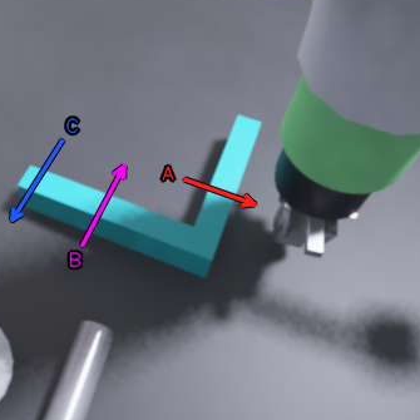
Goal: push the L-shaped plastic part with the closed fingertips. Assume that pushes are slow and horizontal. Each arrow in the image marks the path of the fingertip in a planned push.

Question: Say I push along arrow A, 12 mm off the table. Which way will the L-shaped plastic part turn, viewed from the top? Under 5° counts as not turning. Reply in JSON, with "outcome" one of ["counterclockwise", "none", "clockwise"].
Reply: {"outcome": "clockwise"}
